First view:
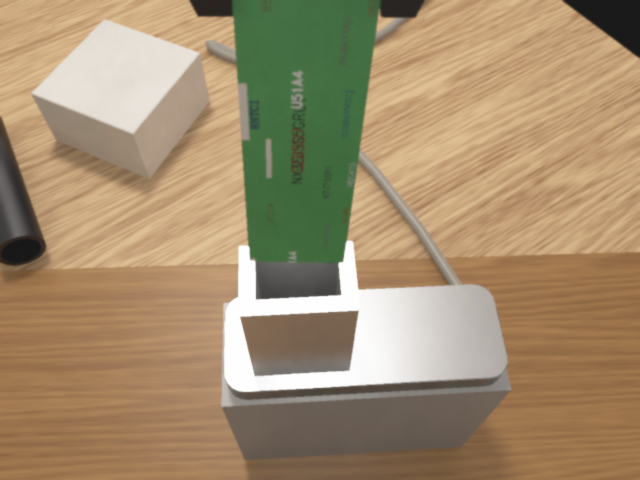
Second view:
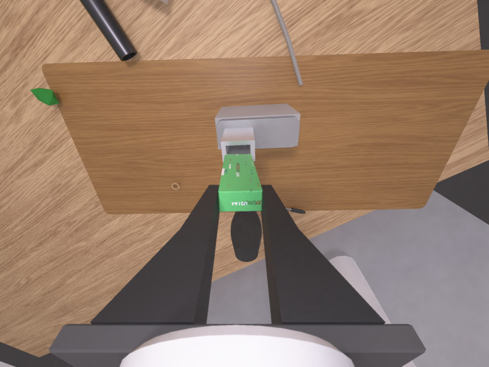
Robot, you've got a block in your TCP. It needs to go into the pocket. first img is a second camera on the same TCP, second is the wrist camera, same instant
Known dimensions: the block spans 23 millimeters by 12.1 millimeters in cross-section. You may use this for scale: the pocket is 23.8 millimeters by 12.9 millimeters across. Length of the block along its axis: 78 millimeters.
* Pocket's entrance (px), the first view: [297, 277]
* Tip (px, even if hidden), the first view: [296, 243]
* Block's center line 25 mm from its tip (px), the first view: [299, 173]
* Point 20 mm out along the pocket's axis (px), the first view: [296, 239]
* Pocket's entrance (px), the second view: [238, 151]
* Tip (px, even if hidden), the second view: [238, 160]
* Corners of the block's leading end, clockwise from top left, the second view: [225, 154], [250, 154], [250, 166], [225, 166]
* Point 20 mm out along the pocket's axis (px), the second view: [237, 159]
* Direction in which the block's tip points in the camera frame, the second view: [-0.04, -0.37, 0.93]
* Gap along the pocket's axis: 19.9 mm
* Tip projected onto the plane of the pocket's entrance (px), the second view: [238, 152]
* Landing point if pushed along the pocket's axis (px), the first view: [298, 280]
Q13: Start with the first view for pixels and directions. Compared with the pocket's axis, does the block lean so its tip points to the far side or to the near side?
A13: Near side
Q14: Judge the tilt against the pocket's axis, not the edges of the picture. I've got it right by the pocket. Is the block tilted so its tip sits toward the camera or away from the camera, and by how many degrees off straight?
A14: Tip toward the camera, 6.7°
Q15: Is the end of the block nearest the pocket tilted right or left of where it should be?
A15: left
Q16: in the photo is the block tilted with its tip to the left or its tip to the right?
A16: left
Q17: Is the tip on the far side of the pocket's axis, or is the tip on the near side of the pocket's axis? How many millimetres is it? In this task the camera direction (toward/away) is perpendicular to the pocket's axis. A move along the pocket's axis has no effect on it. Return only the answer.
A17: 1.1 mm to the near side
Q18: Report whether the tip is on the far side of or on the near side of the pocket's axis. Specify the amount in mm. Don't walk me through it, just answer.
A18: 1.1 mm to the near side
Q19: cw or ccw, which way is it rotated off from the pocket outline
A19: cw
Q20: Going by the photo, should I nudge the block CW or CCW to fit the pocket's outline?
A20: Nudge it 2.8° CCW.
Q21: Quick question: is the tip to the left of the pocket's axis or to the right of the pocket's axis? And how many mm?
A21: 0.2 mm right
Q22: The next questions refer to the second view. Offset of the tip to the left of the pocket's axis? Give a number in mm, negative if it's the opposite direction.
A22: -0.3
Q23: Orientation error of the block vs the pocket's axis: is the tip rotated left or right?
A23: Left
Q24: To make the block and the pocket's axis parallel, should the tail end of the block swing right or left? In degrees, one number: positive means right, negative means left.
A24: -2.0
